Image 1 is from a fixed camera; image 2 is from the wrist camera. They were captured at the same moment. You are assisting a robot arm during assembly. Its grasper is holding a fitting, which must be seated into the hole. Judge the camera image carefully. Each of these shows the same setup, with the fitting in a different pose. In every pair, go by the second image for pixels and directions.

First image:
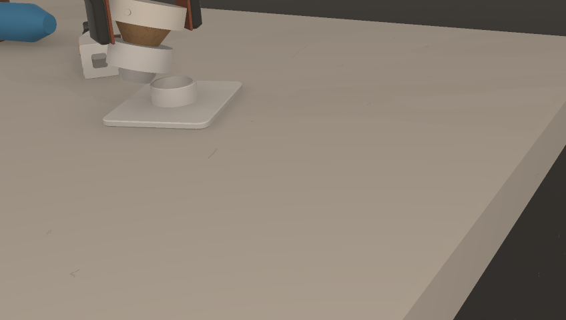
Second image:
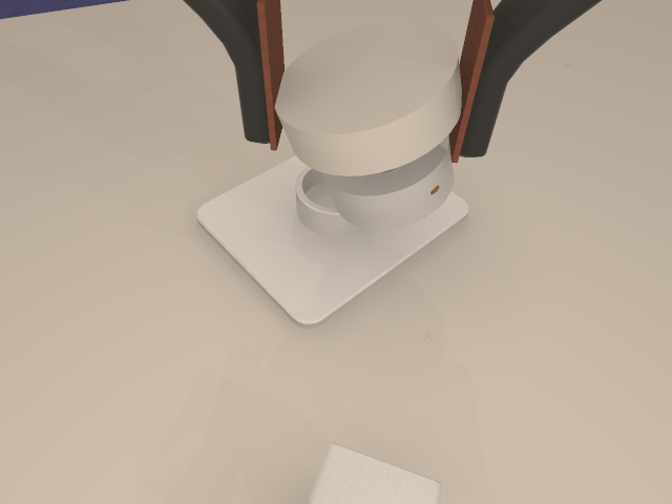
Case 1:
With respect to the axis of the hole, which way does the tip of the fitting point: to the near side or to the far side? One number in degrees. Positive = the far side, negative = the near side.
3

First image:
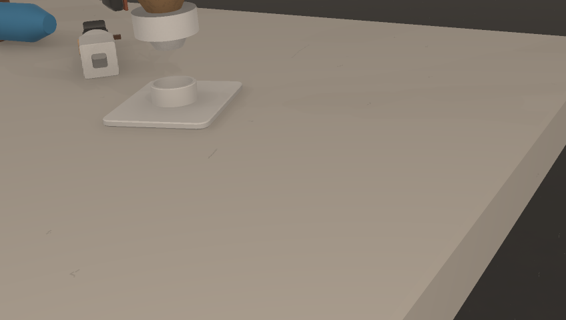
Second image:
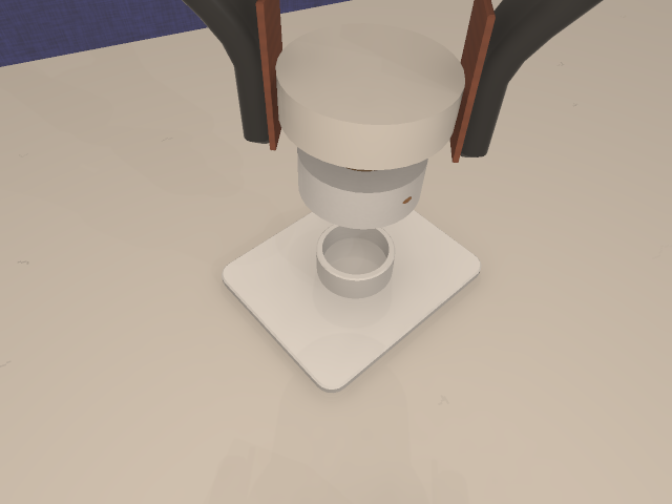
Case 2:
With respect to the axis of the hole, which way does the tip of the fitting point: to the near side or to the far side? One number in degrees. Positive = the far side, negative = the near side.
-1

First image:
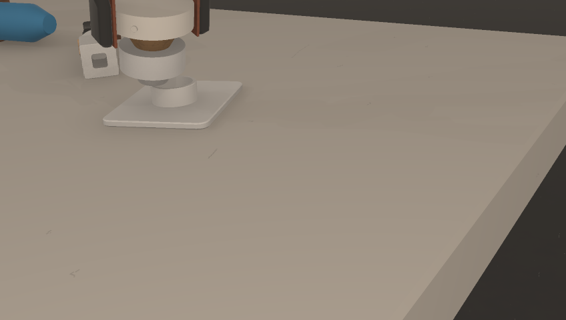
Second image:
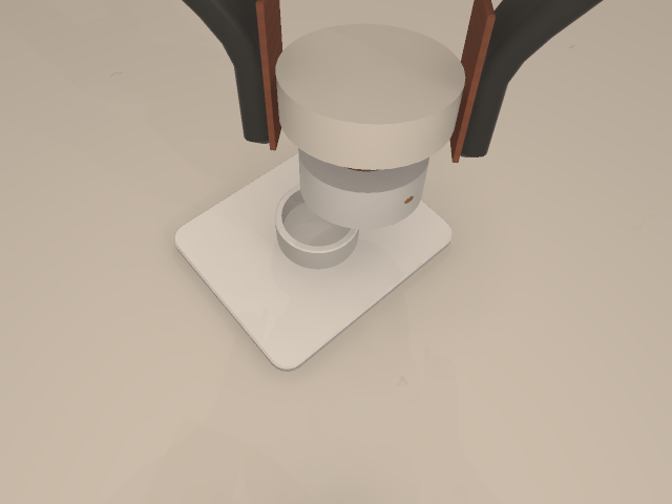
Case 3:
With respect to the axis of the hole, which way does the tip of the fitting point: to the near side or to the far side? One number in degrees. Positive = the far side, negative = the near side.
-11

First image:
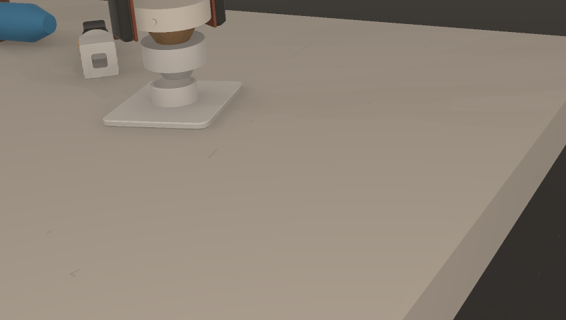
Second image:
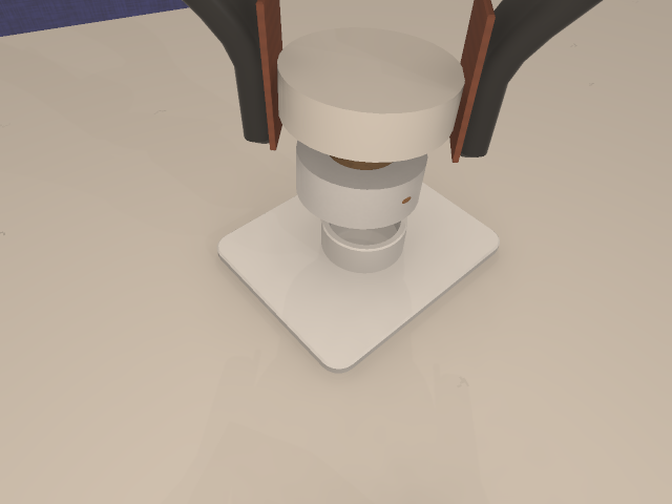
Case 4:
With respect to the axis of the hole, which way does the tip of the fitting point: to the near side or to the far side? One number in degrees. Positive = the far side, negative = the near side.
-5

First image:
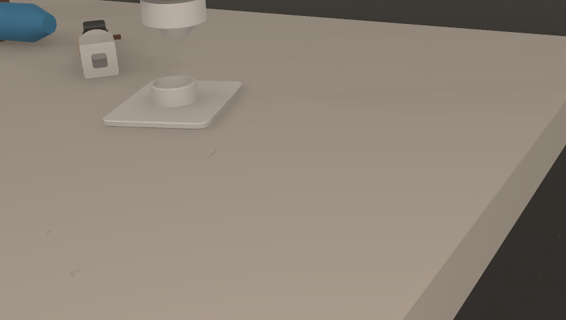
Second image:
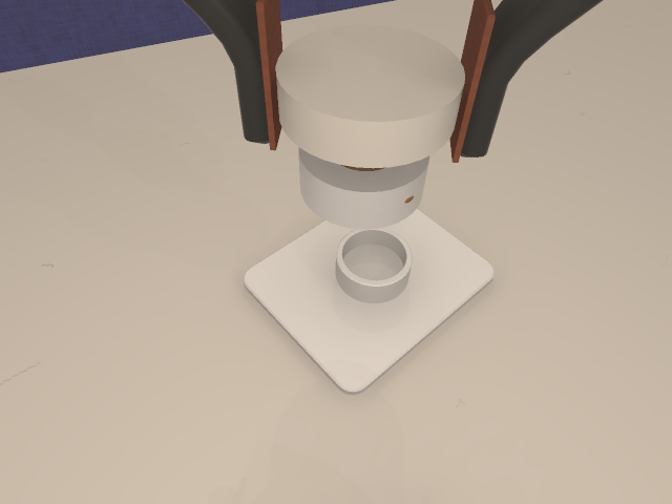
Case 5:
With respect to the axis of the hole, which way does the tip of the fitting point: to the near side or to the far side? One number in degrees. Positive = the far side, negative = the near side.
-3

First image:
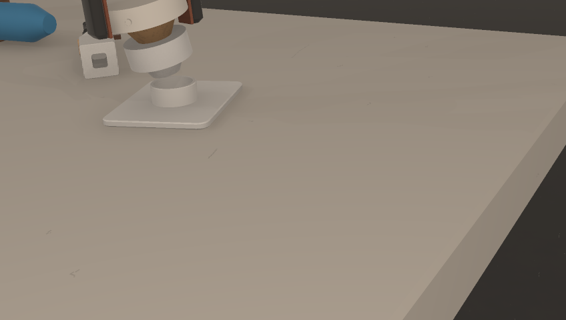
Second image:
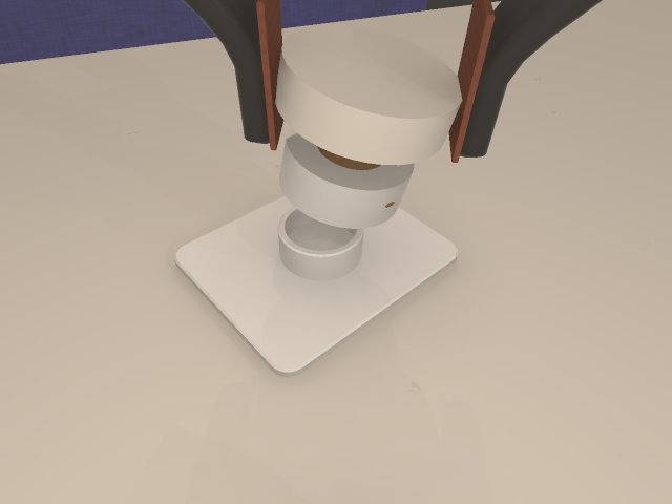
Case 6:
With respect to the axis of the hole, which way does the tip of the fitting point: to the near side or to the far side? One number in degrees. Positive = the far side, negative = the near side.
1
